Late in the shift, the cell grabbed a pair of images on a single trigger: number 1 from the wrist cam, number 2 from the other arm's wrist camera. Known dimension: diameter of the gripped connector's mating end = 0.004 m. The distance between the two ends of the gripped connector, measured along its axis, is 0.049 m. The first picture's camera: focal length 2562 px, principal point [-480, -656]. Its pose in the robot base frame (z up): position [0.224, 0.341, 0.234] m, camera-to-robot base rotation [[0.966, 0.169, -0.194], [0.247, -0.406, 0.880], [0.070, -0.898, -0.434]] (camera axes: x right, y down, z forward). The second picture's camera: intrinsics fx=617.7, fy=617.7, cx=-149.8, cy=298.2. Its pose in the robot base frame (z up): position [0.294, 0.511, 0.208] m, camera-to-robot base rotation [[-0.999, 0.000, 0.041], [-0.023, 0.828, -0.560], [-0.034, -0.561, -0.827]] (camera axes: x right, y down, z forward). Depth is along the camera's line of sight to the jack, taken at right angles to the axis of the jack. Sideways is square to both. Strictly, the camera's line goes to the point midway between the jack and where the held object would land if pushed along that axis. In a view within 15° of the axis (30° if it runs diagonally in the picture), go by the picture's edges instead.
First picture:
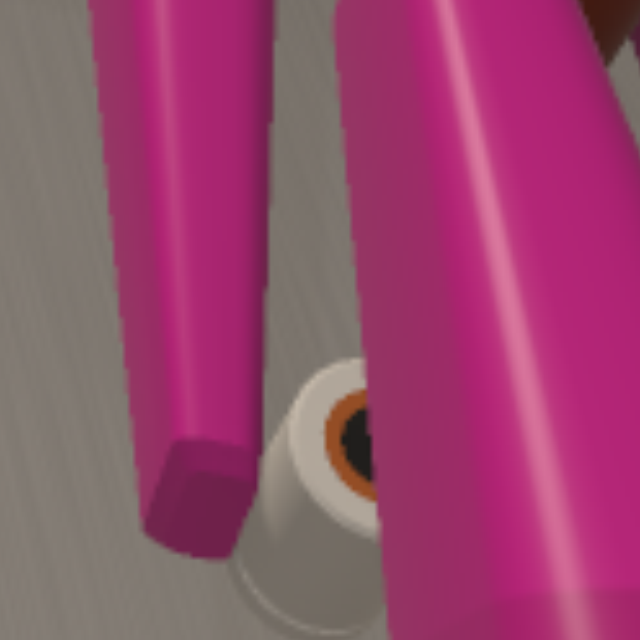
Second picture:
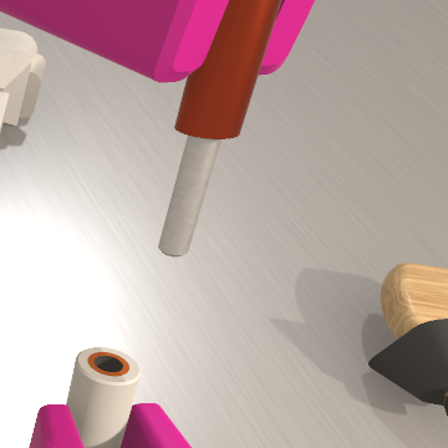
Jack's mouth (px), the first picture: [382, 446]
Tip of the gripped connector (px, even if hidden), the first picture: [408, 226]
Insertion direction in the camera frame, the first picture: [0.04, 0.65, 0.76]
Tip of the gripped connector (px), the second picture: [172, 252]
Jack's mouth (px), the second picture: [108, 363]
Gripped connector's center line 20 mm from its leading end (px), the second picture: [210, 114]
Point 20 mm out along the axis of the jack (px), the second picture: [133, 260]
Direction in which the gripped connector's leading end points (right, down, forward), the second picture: [0.02, 0.85, 0.53]
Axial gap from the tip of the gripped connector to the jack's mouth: 23.1 mm
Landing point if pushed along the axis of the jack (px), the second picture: [137, 376]
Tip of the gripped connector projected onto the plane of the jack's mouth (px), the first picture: [322, 375]
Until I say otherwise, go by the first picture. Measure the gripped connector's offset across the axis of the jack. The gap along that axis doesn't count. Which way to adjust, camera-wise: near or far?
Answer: Near.
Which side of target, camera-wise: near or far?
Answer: Far.
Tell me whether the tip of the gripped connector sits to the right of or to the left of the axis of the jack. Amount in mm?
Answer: 4.7 mm left
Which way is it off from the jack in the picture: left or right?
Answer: Left
